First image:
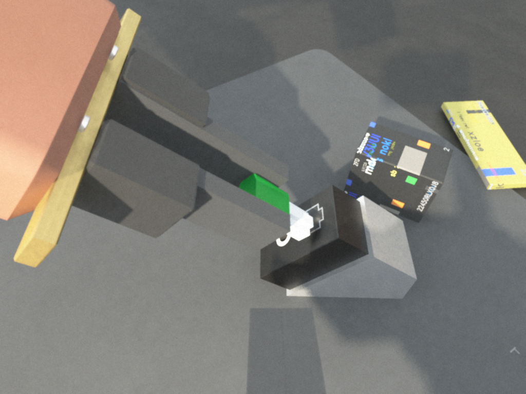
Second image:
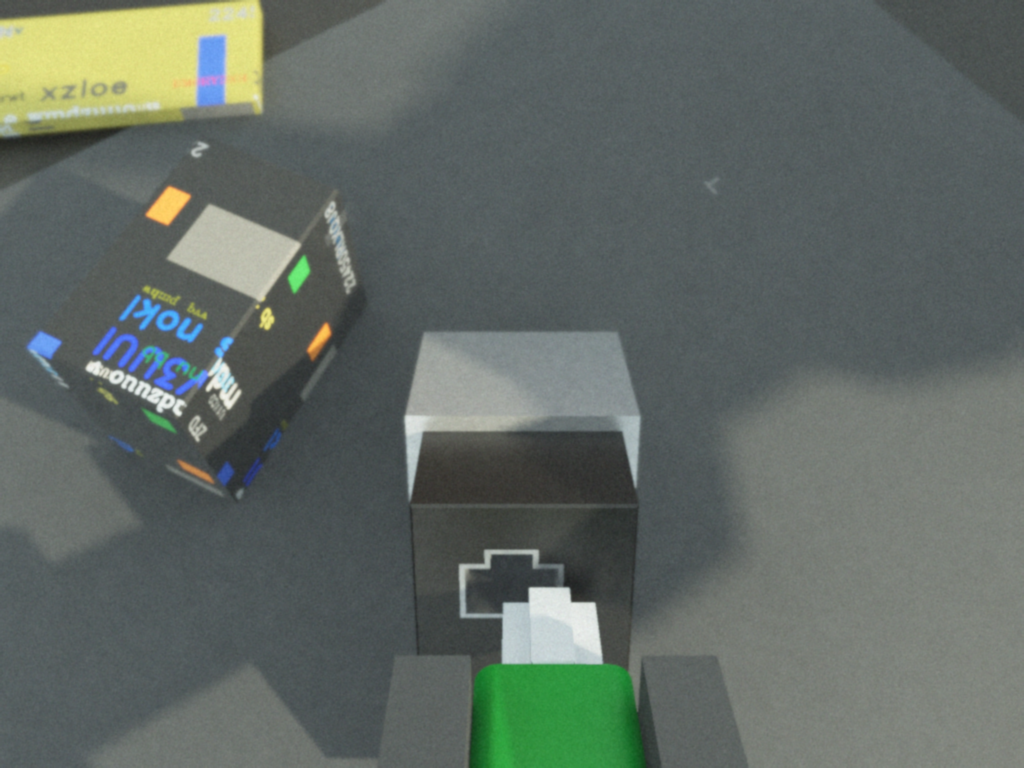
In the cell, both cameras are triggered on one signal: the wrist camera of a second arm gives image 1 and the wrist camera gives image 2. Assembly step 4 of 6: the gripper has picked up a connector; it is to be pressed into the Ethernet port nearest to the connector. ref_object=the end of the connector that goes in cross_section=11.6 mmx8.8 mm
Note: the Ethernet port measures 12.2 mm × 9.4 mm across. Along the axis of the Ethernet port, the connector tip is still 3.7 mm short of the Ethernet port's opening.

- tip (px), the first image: (304, 227)
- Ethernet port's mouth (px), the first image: (312, 219)
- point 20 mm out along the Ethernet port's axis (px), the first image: (280, 202)
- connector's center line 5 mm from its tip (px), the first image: (296, 222)
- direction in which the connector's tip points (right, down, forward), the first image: [0.73, 0.43, 0.54]
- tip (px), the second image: (548, 623)
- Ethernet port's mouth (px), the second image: (511, 591)
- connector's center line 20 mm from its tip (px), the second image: (554, 732)
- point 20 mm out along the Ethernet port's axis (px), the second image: (511, 698)
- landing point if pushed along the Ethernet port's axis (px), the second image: (547, 605)
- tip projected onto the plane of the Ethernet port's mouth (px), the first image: (309, 230)
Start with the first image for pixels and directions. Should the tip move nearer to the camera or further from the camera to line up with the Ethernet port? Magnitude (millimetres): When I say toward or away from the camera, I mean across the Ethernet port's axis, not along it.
further, 1.7 mm
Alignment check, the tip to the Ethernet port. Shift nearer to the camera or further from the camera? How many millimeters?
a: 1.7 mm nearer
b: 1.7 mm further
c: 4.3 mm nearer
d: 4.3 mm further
b
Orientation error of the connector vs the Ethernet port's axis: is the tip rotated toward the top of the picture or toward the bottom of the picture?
down
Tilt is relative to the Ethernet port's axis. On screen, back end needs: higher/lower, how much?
Lower, 2°
